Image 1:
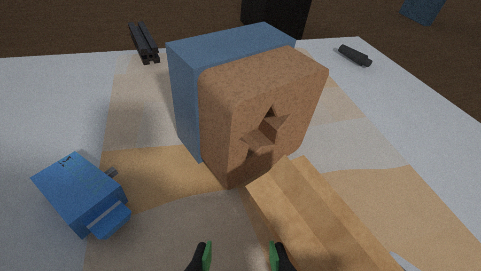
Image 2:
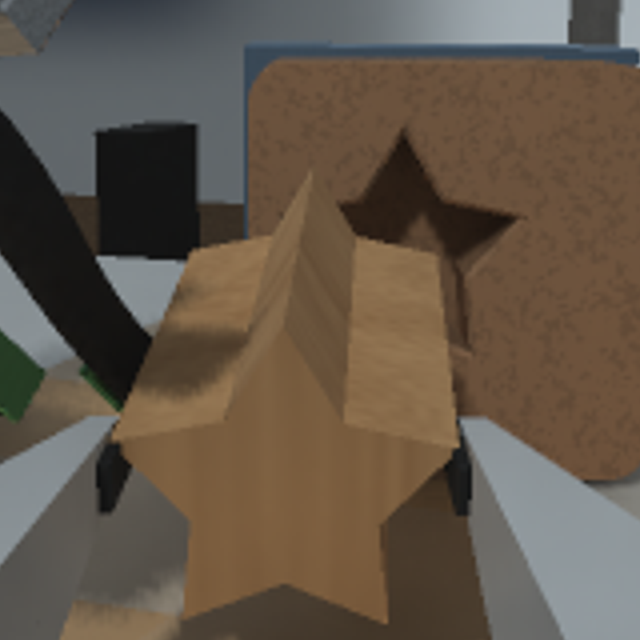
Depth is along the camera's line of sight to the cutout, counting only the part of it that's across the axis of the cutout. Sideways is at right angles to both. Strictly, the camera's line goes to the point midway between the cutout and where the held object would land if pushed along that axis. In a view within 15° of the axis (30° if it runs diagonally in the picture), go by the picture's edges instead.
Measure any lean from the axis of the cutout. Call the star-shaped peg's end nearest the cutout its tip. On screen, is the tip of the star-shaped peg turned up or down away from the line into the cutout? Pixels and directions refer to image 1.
up

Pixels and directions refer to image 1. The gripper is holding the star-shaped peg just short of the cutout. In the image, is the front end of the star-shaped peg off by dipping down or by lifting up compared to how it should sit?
up

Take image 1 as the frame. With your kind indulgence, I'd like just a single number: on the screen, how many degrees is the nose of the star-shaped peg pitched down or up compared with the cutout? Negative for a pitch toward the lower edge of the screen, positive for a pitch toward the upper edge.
+7°

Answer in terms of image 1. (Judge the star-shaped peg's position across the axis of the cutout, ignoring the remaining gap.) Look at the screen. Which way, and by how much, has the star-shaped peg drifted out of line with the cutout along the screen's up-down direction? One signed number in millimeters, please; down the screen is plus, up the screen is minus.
+15 mm

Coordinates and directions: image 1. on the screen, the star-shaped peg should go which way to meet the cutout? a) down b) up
b

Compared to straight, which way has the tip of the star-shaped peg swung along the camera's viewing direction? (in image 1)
Toward the camera

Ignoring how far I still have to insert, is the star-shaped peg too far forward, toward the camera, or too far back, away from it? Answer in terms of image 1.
It's too far forward.

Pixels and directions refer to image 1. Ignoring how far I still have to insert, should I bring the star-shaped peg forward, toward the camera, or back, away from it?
I should bring it back.

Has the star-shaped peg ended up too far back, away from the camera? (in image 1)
No
